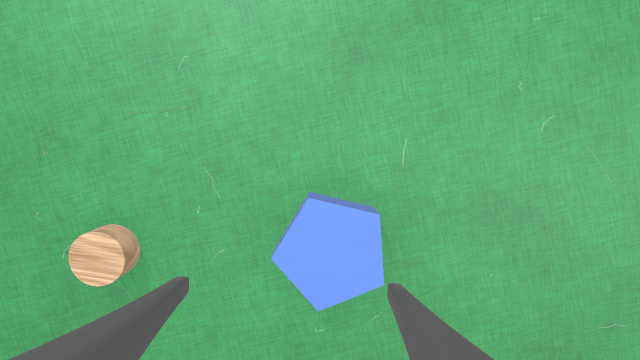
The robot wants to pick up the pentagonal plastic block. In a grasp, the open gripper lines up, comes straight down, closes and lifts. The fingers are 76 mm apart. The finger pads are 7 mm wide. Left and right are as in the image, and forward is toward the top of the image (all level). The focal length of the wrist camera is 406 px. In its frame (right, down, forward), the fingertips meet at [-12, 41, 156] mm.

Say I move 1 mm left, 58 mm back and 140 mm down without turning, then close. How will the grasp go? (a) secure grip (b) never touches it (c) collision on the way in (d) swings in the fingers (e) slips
e

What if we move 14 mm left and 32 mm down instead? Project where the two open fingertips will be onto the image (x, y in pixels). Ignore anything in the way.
[179, 259] and [344, 264]

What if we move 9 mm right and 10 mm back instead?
[212, 309] and [409, 315]

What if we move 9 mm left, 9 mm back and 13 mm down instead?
[179, 293] and [361, 299]

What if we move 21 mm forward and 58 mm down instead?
[223, 205] and [369, 210]

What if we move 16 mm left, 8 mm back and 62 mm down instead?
[196, 256] and [337, 261]

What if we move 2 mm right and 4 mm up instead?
[190, 288] and [393, 294]
